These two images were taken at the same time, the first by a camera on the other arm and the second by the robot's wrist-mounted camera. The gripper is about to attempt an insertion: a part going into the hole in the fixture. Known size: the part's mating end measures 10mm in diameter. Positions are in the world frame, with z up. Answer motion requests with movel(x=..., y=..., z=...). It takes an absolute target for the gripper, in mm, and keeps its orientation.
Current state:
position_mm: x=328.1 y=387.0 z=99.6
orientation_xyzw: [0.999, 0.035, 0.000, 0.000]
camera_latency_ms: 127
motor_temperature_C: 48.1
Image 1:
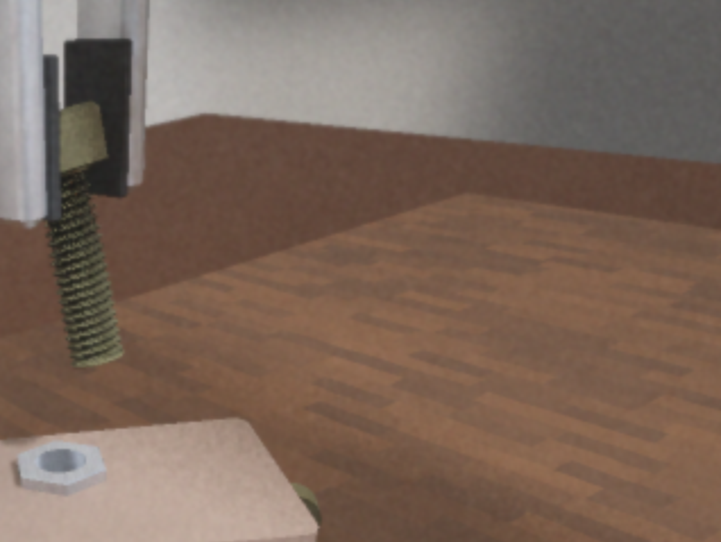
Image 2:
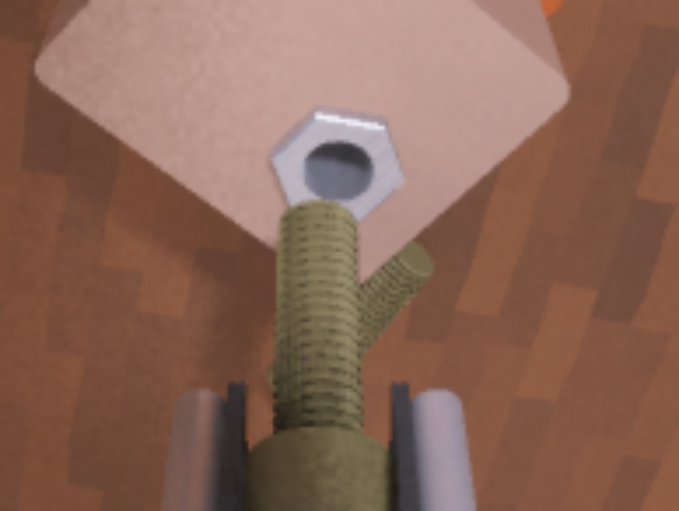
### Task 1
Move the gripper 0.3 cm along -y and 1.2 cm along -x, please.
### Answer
movel(x=316.1, y=384.0, z=99.6)
